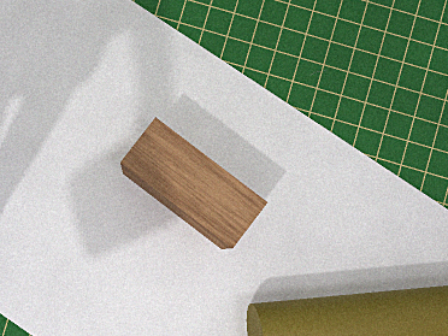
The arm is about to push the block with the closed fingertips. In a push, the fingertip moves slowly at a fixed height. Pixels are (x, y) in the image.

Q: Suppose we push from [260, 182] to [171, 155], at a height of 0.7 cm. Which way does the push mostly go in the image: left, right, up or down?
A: left

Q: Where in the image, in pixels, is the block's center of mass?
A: [190, 187]

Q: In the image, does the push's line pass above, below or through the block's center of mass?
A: Above it

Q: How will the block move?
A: It slides, and turns counterclockwise by about 10° (seen from above).
